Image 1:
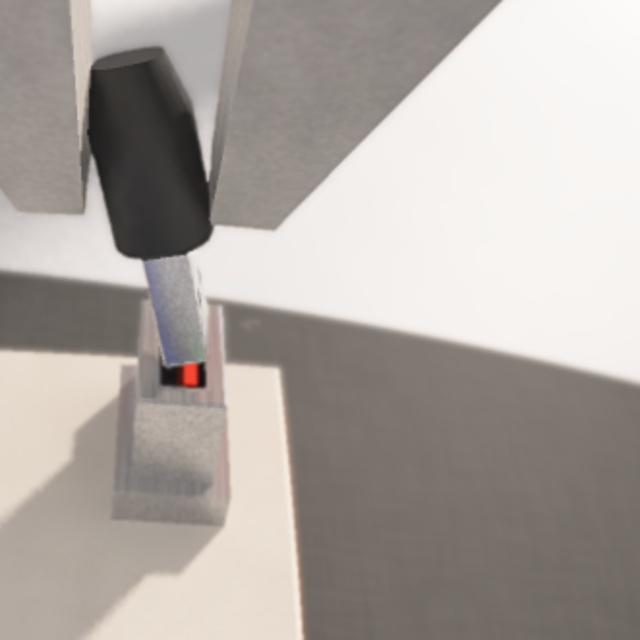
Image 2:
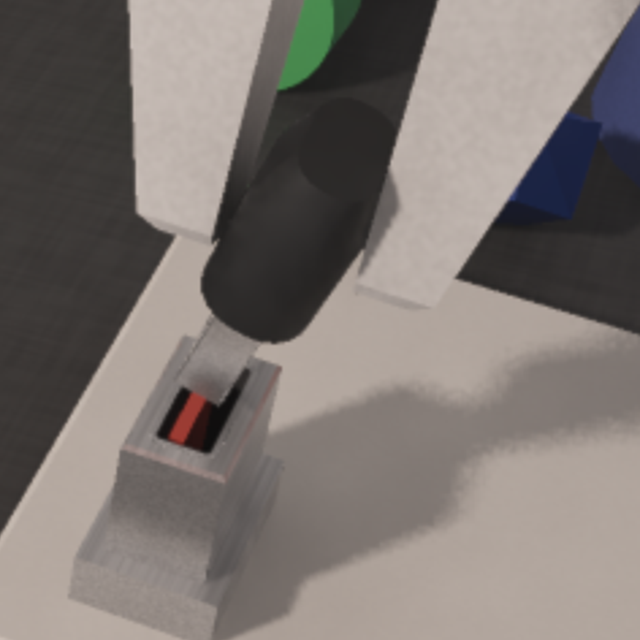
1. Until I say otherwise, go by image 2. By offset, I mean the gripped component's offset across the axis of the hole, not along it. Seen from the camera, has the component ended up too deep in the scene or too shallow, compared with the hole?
Too deep

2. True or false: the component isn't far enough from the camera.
False

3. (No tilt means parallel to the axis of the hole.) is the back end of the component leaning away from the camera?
no

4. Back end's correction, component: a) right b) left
b

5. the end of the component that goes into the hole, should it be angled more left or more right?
right

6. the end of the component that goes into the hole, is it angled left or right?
left
